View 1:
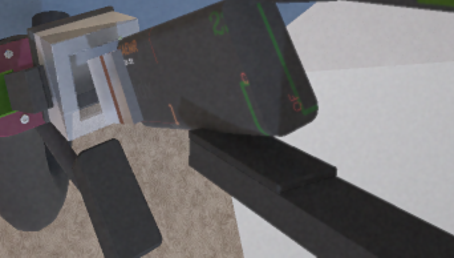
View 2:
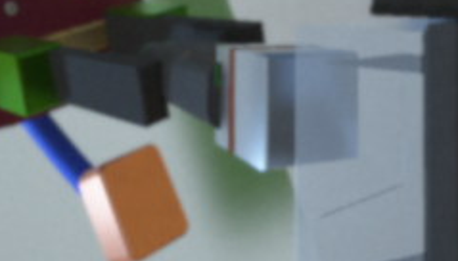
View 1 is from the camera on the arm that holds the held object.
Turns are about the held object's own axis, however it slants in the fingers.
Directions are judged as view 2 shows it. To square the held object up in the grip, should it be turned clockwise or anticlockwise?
anticlockwise
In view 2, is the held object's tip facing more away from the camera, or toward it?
toward
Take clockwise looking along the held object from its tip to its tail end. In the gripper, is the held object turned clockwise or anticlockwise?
clockwise
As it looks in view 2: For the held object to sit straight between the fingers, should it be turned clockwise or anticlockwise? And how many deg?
14 degrees anticlockwise
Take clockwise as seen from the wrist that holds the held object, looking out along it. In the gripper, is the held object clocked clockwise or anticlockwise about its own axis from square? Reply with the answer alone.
anticlockwise
